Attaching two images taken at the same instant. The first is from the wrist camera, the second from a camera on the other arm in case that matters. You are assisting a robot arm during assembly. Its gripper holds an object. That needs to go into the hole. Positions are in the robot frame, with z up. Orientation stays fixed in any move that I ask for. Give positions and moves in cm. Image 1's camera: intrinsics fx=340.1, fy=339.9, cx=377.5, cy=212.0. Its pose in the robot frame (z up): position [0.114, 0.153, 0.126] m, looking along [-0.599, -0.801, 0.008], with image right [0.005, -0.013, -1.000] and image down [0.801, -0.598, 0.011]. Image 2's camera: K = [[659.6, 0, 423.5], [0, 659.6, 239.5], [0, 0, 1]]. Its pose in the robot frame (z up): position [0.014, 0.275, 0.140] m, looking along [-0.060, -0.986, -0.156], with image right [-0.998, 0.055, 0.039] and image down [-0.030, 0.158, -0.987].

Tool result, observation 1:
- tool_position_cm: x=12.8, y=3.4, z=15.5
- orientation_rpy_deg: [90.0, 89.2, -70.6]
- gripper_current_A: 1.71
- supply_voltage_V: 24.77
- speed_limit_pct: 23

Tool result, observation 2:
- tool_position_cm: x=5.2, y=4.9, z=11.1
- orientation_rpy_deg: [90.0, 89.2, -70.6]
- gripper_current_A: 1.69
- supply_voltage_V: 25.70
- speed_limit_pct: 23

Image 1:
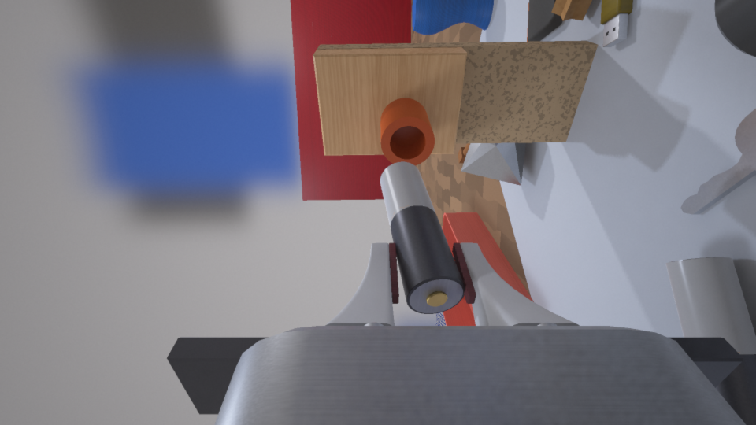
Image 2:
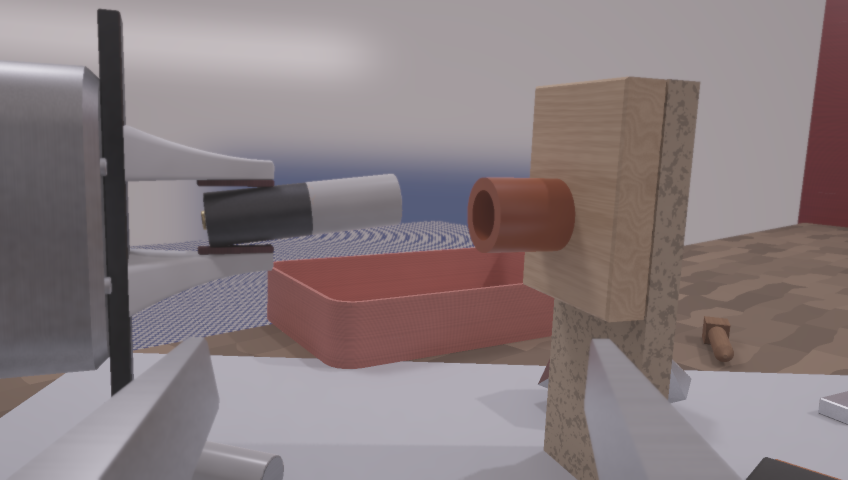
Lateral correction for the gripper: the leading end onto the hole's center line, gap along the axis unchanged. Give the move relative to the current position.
x=-0.1, y=0.2, z=-0.6
